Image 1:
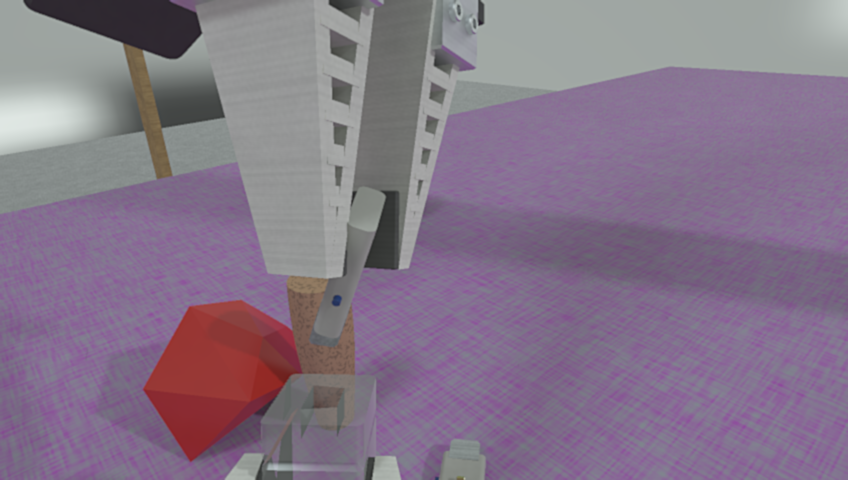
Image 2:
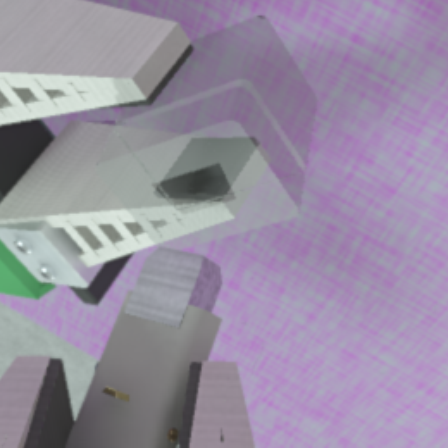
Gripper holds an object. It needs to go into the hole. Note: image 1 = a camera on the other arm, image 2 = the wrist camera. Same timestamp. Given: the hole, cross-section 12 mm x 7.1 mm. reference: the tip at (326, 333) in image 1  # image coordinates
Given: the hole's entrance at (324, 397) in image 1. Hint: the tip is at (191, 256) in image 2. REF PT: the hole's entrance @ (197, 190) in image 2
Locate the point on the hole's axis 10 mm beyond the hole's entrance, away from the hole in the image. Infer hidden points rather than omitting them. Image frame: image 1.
(323, 351)
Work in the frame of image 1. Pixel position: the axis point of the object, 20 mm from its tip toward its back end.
(349, 261)
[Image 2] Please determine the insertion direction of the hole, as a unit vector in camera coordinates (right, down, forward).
[0.13, -0.57, 0.81]
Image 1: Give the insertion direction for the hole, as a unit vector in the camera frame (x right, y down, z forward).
[-0.01, 0.99, 0.14]
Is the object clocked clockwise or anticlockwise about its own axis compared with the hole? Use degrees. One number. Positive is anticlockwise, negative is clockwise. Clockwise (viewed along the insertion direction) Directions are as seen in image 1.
1
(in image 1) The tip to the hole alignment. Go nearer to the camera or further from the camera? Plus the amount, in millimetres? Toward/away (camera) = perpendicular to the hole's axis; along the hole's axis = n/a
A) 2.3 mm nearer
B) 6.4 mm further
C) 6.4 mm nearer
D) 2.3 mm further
A
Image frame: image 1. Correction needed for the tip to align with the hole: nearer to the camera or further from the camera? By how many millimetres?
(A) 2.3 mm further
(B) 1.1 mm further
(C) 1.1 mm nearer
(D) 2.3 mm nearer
D
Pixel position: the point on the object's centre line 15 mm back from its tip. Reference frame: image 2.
(149, 369)
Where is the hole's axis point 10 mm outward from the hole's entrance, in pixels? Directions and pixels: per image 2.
(181, 242)
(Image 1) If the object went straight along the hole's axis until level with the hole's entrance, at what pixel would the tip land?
(327, 392)
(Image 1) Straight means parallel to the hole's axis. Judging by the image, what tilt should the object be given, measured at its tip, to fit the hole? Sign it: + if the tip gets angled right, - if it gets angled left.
13°
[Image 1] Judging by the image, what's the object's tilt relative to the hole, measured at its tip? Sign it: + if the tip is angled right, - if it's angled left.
-13°
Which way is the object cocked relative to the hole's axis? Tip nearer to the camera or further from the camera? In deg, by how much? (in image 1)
28° further
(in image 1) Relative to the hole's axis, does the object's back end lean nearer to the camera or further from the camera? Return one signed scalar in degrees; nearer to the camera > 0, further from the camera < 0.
28
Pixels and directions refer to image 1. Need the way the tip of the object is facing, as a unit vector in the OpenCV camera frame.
[-0.32, 0.79, 0.52]
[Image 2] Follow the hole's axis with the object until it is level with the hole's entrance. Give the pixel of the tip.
(211, 187)
